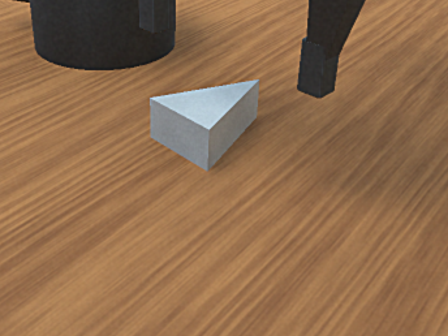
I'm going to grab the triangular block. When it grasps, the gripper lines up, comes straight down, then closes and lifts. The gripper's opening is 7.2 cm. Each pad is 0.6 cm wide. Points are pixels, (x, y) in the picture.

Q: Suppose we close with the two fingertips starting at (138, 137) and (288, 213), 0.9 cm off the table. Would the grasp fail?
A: Yes
